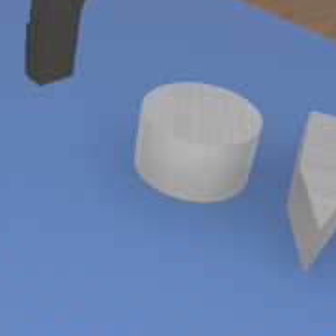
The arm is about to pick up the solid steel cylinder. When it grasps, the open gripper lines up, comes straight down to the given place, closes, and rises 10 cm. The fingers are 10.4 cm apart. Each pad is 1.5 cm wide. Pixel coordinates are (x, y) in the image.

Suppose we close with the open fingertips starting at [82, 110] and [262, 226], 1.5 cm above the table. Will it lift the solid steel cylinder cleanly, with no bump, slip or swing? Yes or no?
No
